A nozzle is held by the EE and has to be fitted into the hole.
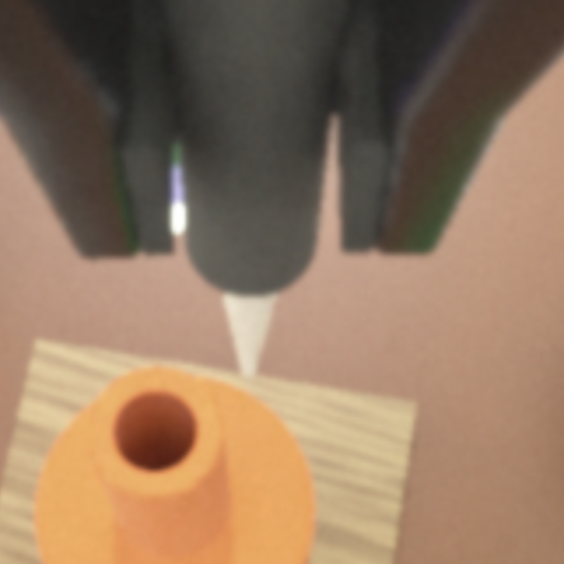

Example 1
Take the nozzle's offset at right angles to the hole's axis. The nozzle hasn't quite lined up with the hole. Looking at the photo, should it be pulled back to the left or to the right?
It should be pulled back to the left.
